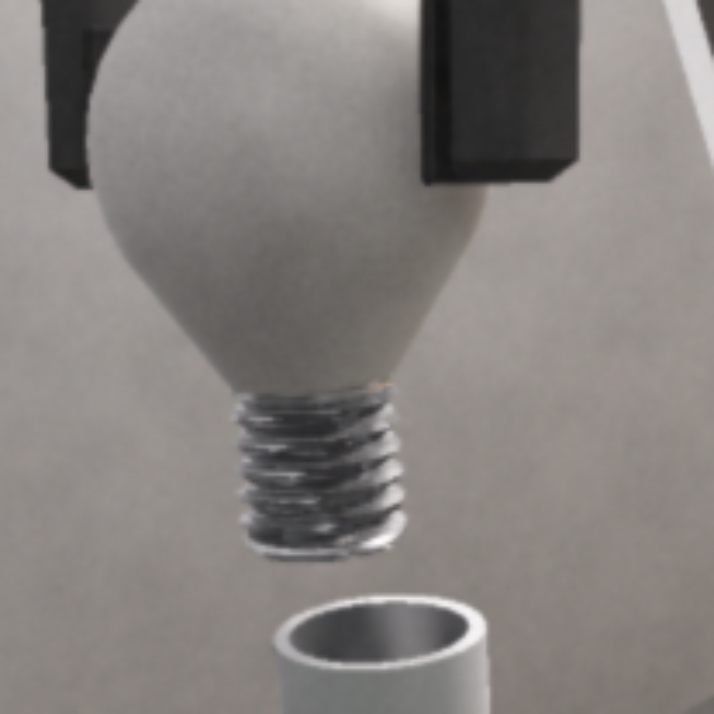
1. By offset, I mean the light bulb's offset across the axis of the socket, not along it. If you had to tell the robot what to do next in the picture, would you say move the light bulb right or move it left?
I'd say move it right.
